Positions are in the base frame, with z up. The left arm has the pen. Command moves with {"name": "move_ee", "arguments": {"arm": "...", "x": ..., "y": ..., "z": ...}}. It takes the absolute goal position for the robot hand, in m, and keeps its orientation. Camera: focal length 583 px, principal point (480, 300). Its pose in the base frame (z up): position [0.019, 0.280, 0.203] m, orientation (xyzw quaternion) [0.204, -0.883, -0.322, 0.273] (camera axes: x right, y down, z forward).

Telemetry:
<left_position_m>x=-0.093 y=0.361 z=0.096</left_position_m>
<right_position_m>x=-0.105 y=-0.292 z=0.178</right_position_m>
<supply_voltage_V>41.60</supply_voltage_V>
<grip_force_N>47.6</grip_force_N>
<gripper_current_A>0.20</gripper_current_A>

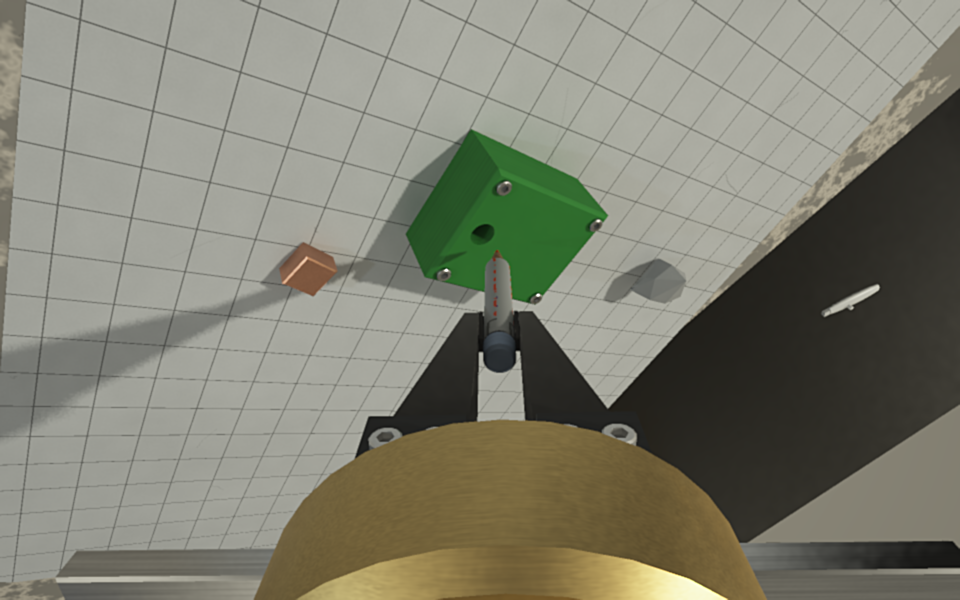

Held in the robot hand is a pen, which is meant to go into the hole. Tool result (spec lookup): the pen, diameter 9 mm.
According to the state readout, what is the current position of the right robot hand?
x=-0.105 y=-0.292 z=0.178
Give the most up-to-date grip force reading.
47.6 N
